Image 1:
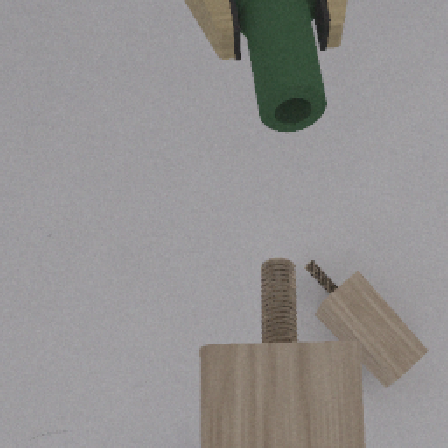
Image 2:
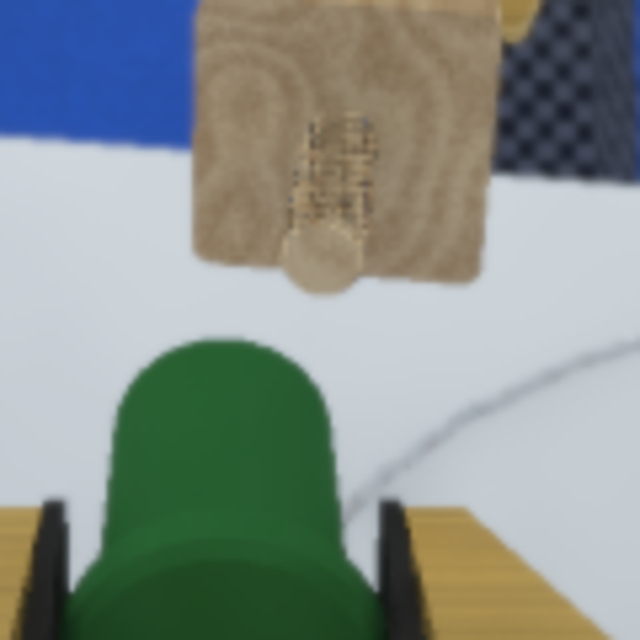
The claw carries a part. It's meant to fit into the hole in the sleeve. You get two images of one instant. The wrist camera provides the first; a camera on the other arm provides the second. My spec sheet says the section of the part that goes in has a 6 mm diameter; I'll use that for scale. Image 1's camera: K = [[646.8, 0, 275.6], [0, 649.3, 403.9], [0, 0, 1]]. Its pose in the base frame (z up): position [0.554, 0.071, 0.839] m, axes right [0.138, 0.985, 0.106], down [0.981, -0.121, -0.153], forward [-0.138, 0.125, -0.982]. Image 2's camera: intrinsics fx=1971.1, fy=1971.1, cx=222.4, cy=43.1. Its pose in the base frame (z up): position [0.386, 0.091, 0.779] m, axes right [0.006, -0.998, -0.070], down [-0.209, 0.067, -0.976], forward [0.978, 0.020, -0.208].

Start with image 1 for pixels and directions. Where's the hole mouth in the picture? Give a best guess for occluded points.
(293, 111)

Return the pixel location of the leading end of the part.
(277, 266)

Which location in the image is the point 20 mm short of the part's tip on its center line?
(281, 376)

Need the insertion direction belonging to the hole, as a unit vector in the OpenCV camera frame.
[-0.15, -0.96, 0.22]

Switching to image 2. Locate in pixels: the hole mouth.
(222, 434)

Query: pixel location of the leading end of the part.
(322, 261)

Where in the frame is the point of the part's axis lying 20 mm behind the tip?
(342, 139)

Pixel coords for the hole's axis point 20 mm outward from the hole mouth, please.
(222, 287)

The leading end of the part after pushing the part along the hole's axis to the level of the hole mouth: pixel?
(346, 460)

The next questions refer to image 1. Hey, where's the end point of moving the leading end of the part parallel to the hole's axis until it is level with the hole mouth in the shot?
(255, 121)

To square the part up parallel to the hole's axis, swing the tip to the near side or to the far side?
near side

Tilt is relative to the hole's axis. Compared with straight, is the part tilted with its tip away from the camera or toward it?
It's tilted with its tip away from the camera.

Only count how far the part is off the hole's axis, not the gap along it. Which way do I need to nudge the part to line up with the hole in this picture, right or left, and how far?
Right, 7 mm

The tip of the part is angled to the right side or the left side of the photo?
It is angled to the right side.

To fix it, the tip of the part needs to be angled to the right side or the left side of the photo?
It needs to be angled to the left side.

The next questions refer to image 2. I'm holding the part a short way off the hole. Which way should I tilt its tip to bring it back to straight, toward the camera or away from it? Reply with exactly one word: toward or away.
toward

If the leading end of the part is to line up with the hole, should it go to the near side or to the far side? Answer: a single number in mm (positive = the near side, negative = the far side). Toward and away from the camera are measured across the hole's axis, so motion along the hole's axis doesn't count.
2

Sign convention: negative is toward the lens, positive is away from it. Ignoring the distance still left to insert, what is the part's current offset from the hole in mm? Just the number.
2

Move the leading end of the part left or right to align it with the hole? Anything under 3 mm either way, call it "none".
left
